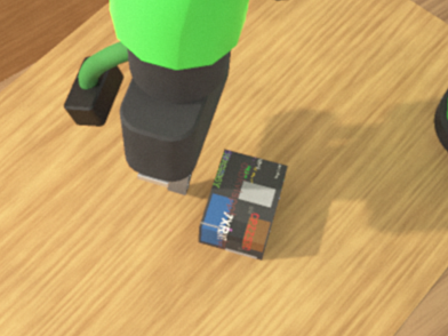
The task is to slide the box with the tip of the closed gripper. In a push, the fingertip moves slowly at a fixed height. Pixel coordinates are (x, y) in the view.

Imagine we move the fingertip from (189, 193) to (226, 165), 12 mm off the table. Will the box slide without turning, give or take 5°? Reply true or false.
false

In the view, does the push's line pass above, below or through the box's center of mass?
Above it

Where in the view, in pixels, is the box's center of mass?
(243, 204)

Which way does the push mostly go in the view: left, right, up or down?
right
